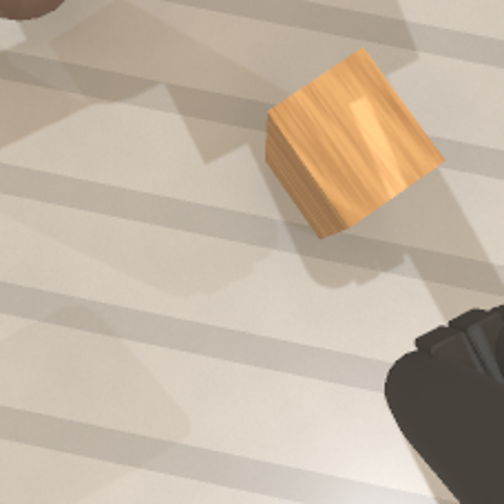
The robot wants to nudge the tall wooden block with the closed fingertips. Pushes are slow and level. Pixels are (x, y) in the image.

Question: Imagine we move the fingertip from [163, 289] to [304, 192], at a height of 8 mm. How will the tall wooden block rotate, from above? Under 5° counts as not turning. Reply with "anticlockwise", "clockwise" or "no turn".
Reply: no turn
